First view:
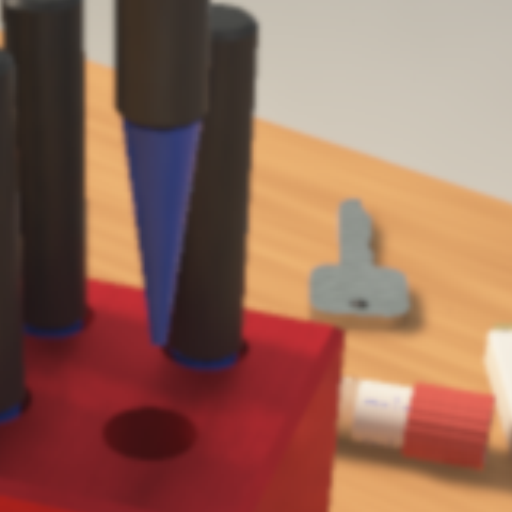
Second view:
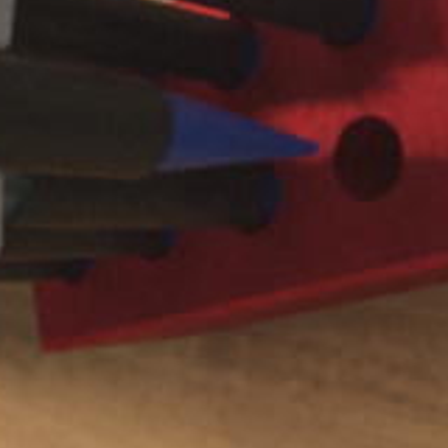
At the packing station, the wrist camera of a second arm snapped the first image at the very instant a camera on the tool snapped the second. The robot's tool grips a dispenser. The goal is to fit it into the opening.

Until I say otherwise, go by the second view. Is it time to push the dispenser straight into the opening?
Yes. It's lined up and straight, so slide it straight in.
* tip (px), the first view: [158, 342]
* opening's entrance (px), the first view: [150, 433]
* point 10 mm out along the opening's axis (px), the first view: [150, 371]
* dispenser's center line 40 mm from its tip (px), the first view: [161, 49]
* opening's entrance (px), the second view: [367, 158]
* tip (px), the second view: [313, 148]
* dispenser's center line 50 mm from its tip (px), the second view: [18, 115]
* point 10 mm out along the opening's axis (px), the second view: [328, 153]
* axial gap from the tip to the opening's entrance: 14.5 mm
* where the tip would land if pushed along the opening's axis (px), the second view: [371, 155]
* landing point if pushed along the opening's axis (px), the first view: [156, 433]
